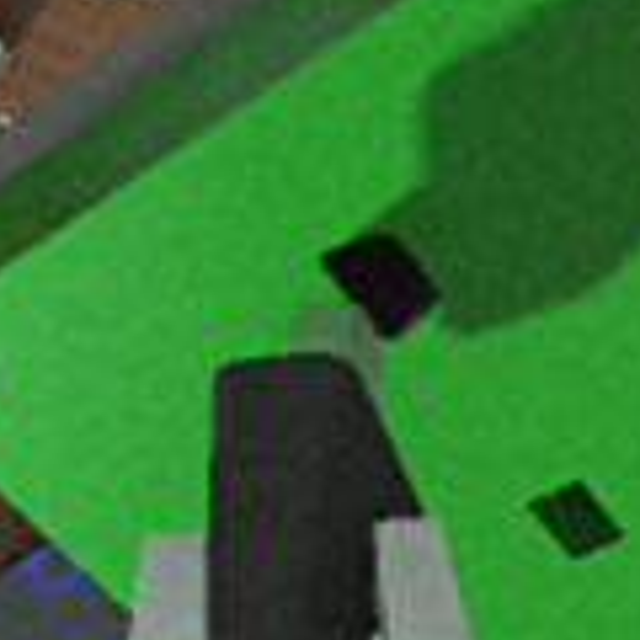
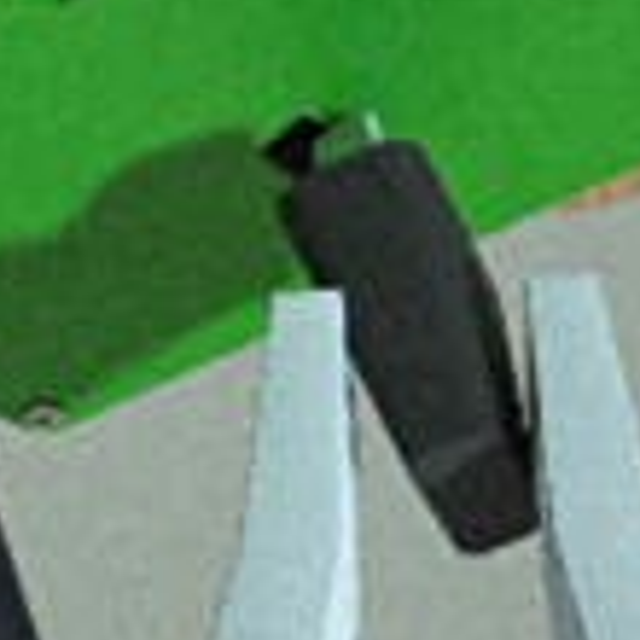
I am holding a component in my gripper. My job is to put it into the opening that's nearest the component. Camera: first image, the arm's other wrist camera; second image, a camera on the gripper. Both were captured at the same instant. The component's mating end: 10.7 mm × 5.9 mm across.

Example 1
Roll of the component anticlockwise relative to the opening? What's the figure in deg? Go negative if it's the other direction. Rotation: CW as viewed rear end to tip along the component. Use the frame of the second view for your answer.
-17

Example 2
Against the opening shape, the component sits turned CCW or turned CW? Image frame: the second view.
CW

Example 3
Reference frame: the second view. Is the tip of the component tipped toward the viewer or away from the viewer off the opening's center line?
away

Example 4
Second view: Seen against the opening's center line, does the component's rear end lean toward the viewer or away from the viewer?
toward

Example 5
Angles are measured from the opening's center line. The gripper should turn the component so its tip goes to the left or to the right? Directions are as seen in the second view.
So the tip goes to the right.

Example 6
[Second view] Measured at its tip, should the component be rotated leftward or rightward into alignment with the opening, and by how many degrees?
Rightward, 9°

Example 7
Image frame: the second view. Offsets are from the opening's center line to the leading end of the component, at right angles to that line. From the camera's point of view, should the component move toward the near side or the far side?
Toward the far side.

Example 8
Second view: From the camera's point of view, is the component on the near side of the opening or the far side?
The near side.
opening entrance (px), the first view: (384, 283)
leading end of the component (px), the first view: (344, 337)
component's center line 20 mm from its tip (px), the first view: (307, 518)
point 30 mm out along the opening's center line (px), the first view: (397, 508)
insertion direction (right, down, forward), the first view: [0.11, -0.67, 0.73]
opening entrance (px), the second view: (316, 159)
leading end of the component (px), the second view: (357, 160)
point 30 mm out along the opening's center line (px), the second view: (342, 458)
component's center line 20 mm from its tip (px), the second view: (415, 320)
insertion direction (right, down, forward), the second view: [-0.03, -0.84, 0.55]
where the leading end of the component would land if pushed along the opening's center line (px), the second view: (354, 132)
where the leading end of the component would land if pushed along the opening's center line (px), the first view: (343, 317)
